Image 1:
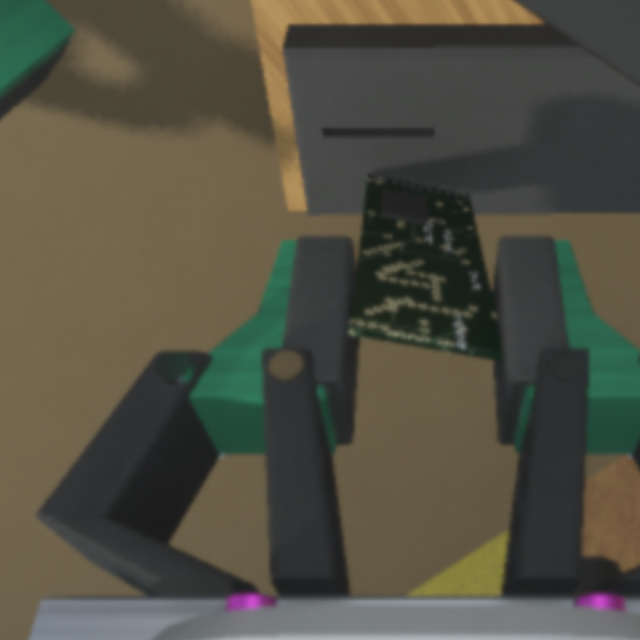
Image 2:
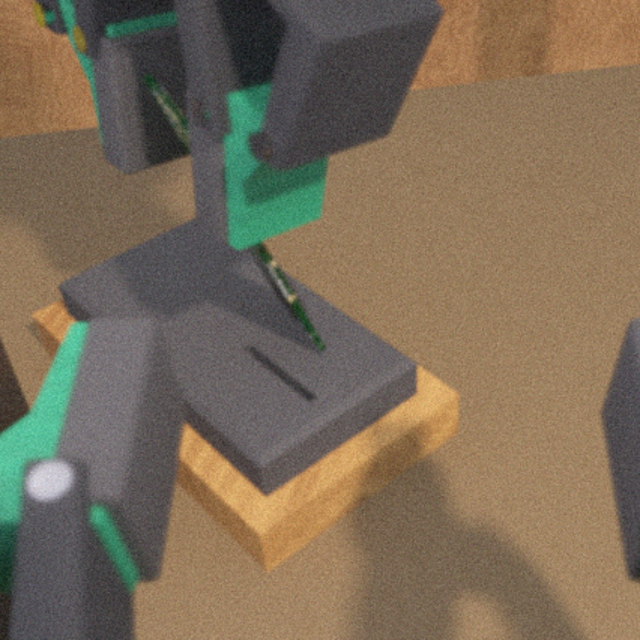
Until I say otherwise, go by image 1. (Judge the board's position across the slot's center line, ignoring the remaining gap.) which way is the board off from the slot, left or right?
right
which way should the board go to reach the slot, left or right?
left
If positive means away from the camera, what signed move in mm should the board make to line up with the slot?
-12.8 mm
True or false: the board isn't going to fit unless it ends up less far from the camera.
True
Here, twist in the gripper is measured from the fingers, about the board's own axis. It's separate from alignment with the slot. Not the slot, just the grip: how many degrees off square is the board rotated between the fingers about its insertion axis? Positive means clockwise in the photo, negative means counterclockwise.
12.8°
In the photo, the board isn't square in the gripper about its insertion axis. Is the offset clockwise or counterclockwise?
Clockwise
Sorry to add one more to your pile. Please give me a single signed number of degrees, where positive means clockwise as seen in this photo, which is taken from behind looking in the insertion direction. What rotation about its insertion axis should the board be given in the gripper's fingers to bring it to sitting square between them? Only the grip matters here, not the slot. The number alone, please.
-12.8
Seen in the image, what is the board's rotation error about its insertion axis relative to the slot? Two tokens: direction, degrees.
clockwise 13.1
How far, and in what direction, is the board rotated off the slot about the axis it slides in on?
13.1 degrees clockwise
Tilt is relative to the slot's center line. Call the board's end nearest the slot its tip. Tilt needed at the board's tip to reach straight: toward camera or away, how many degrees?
Toward, 19.1°
